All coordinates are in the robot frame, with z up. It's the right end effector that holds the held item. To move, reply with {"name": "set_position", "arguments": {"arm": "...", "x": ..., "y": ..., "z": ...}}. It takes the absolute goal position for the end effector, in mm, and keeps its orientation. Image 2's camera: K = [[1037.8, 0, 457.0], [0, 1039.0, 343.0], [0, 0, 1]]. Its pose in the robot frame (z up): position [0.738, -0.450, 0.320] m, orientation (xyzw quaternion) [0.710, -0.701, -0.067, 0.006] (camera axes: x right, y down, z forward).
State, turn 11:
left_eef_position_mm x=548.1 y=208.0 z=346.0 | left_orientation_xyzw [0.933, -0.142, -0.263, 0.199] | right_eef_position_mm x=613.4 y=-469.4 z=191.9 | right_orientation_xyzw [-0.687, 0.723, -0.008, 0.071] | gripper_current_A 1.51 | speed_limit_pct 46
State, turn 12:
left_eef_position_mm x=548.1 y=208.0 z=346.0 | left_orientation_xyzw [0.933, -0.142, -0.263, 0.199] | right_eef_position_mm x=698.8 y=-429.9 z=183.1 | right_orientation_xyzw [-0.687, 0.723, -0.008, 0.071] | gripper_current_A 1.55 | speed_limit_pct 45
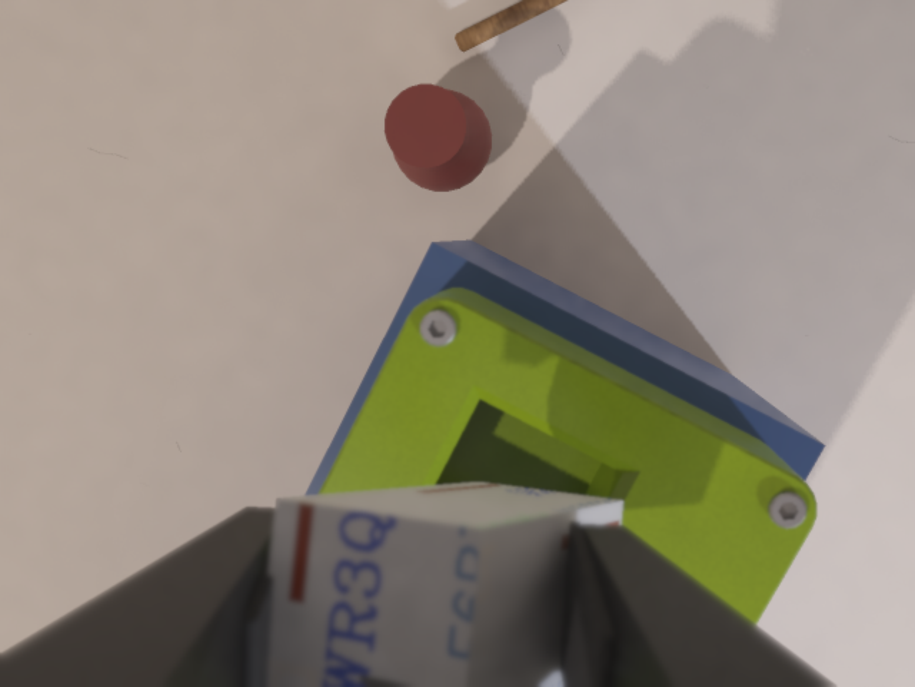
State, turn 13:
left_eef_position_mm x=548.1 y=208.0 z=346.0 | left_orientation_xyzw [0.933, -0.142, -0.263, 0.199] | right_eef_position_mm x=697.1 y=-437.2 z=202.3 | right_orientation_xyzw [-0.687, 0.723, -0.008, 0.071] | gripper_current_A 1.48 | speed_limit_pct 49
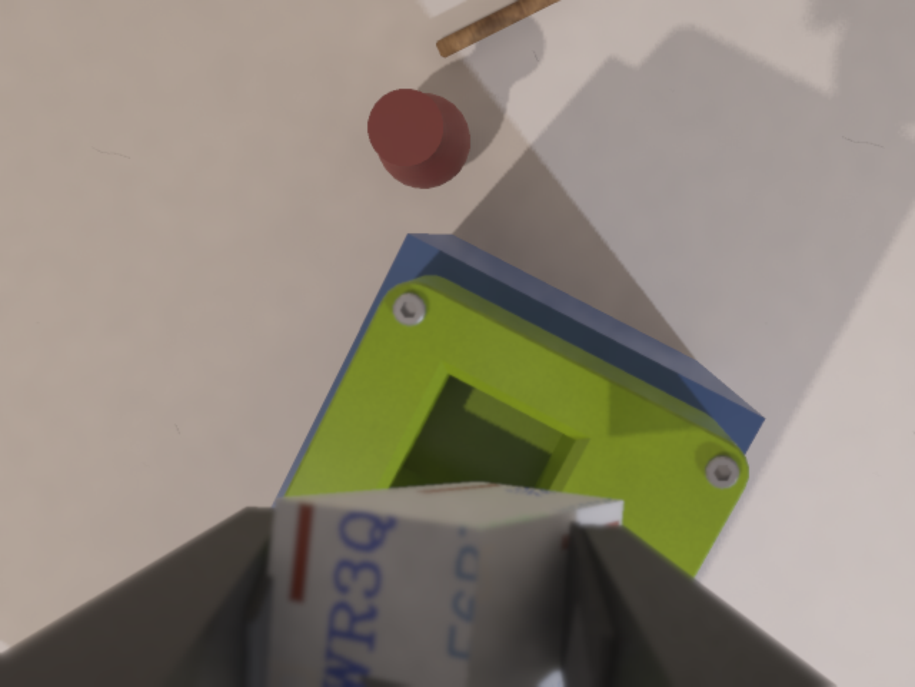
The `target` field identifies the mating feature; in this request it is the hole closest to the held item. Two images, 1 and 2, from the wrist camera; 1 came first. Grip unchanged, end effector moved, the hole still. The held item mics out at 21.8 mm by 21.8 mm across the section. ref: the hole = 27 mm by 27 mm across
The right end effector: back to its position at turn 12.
{"name": "set_position", "arguments": {"arm": "right", "x": 698.8, "y": -429.9, "z": 183.1}}
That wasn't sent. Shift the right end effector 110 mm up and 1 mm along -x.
{"name": "set_position", "arguments": {"arm": "right", "x": 696.1, "y": -437.2, "z": 312.3}}
